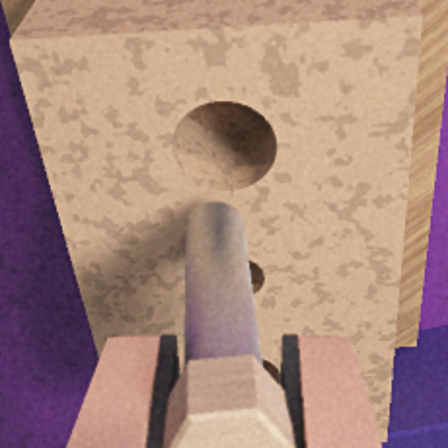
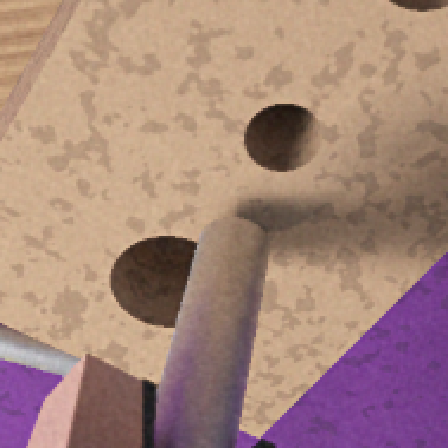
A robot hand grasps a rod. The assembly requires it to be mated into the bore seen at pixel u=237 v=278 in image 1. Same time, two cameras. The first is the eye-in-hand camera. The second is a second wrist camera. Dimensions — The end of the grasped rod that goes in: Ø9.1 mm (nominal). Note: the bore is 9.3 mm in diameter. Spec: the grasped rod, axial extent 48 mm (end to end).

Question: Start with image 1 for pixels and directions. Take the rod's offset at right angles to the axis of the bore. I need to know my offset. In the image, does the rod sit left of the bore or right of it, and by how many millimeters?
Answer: Left of it, 4 mm
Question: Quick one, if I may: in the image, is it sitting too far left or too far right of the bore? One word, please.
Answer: left
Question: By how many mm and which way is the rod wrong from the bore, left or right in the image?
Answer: 4 mm left
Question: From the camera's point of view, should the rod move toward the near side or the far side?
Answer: Toward the far side.
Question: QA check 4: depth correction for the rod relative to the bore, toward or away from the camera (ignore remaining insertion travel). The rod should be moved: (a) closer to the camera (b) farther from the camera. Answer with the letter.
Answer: b
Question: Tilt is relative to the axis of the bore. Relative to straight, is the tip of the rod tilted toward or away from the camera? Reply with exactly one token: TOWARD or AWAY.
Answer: AWAY
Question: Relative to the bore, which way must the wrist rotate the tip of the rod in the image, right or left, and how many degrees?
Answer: Right, 3.6 degrees
